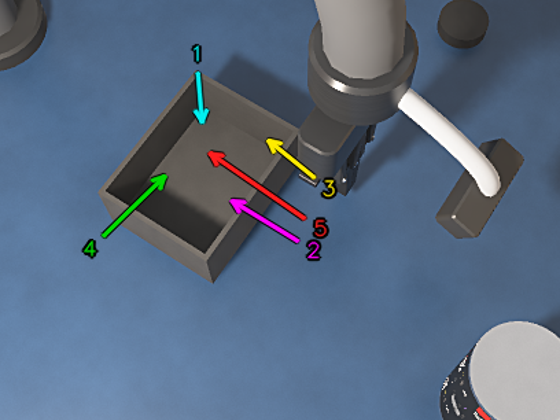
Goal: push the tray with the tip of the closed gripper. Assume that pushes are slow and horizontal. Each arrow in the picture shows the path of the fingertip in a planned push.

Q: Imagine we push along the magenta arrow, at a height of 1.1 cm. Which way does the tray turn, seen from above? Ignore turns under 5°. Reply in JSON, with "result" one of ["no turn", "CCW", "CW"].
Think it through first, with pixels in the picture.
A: The push goes from (297, 240) to (232, 201).
In the picture, it goes mostly left.
The center of mass is at (205, 179). Projected to the push's height, it's at (206, 184).
The push's line passes through the center of mass.
Pushing left, through the center of mass, slides it with almost no turn.
Answer: {"result": "no turn"}
